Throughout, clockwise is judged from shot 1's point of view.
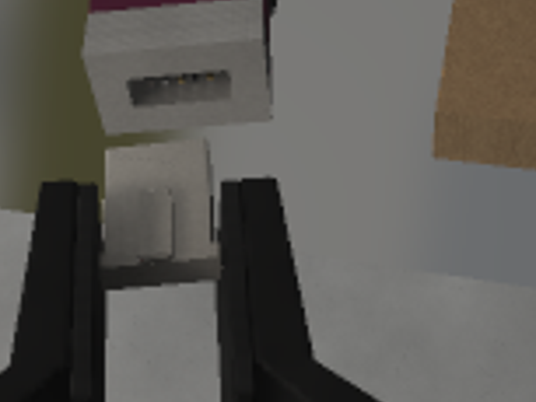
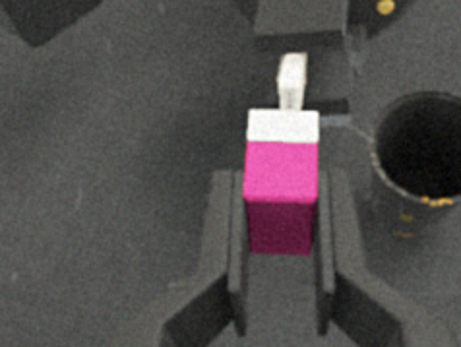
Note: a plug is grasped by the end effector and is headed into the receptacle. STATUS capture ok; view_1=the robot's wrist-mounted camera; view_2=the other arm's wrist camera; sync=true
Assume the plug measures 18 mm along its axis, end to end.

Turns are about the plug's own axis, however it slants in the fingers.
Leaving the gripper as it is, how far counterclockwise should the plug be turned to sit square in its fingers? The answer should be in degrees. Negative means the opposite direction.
-8
